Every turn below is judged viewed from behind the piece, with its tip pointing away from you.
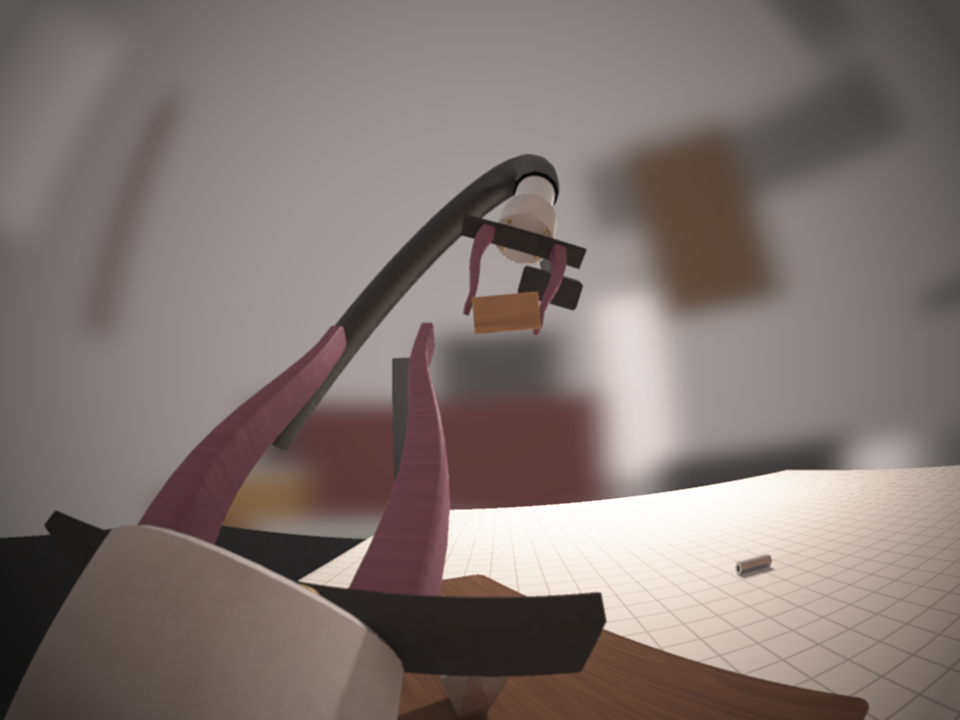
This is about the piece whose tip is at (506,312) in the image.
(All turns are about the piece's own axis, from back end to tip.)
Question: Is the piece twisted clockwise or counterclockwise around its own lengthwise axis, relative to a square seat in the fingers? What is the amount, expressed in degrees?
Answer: 20.9° clockwise
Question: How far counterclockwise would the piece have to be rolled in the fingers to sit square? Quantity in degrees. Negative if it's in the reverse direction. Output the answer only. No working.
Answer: 20.9
